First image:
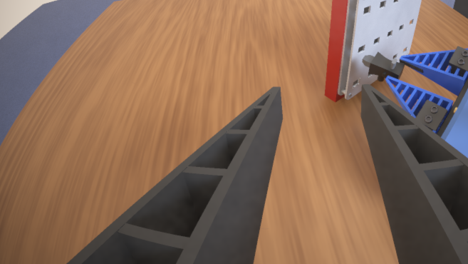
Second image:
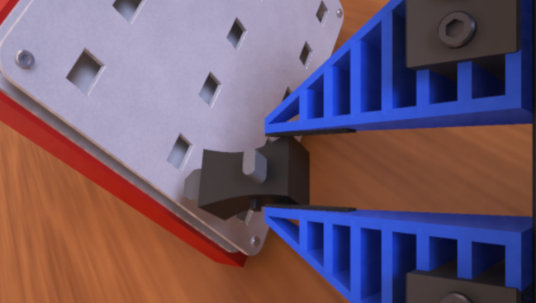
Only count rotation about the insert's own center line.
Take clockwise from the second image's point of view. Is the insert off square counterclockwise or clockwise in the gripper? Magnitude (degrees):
clockwise, 21°

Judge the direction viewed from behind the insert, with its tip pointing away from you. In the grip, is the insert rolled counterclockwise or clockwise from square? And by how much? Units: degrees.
clockwise, 21°
